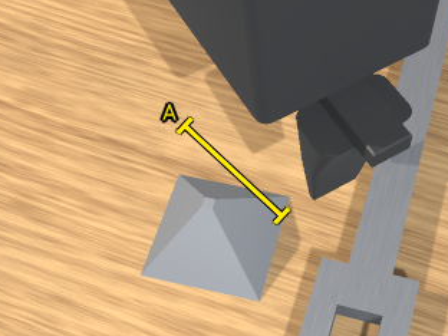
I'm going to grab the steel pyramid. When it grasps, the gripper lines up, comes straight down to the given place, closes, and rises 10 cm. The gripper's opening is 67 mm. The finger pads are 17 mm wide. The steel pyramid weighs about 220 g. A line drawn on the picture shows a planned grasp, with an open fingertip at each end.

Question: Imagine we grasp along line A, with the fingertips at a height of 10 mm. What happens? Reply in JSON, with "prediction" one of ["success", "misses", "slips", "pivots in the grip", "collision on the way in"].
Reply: {"prediction": "slips"}
